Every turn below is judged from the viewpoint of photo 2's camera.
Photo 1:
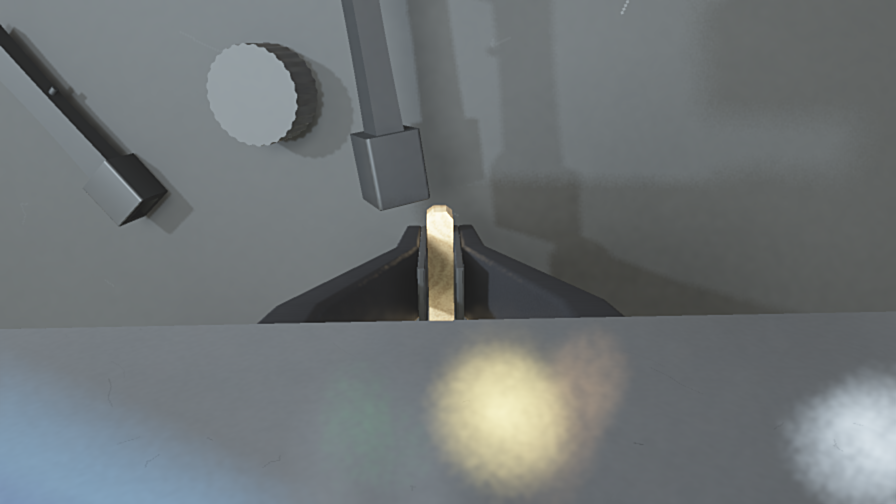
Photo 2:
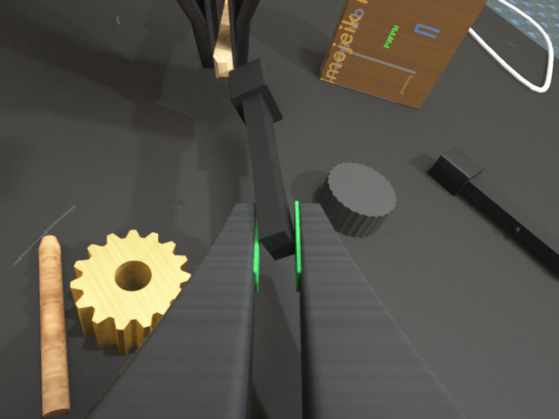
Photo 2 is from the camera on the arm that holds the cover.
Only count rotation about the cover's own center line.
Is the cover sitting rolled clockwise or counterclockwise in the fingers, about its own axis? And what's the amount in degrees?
Counterclockwise, 22°
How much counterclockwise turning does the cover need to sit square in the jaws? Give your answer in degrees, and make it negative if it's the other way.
-22
